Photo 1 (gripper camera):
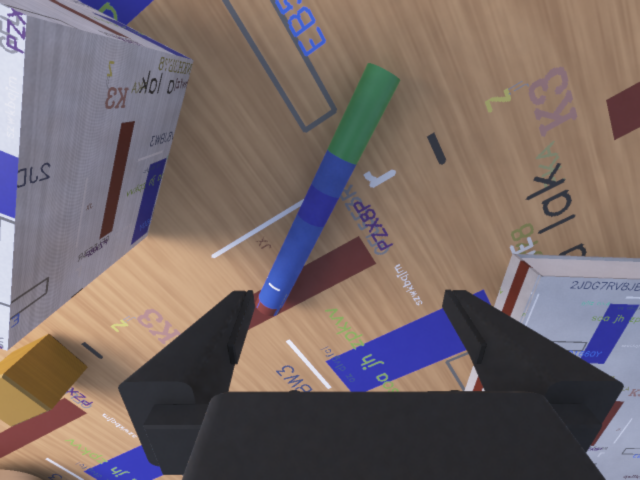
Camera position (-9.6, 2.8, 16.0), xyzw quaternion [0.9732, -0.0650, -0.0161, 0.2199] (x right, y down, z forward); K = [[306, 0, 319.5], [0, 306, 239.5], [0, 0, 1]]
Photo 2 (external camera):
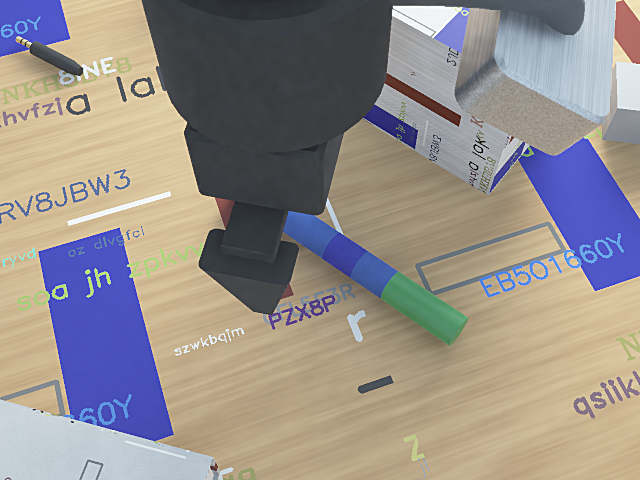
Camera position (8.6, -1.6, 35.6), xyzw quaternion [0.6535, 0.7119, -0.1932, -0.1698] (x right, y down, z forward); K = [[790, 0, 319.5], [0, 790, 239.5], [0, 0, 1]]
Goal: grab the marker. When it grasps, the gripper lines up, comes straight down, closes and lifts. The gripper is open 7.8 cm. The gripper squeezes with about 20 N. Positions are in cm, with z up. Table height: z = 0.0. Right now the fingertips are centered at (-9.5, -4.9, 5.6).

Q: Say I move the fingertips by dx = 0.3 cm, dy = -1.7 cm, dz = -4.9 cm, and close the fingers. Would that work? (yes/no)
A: no

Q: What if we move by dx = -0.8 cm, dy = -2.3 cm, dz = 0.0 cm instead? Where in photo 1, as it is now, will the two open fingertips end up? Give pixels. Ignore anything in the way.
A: (249, 342) and (423, 341)

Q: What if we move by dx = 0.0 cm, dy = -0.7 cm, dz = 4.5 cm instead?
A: (229, 412) and (498, 411)
